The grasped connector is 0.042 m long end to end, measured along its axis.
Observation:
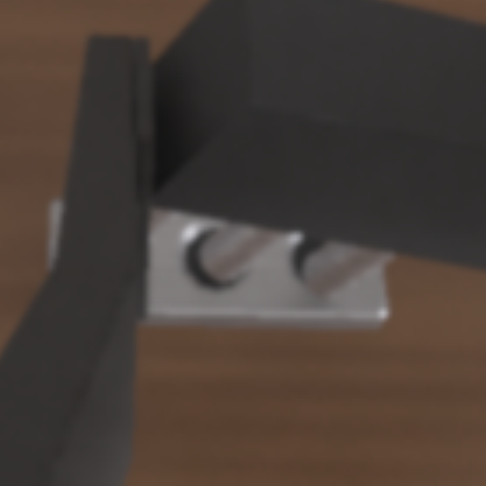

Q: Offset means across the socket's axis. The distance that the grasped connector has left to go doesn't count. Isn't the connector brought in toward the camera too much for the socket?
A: Yes

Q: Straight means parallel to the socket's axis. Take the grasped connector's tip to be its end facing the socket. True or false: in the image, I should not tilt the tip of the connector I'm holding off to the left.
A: True

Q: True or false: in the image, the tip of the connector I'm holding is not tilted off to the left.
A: False

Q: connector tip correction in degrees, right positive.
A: 21.1

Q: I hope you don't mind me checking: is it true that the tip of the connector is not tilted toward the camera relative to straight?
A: No

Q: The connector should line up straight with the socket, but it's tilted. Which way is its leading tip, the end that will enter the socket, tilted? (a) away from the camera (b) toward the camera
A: b

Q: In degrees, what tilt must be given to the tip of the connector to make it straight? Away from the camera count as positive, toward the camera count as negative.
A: +6.3°
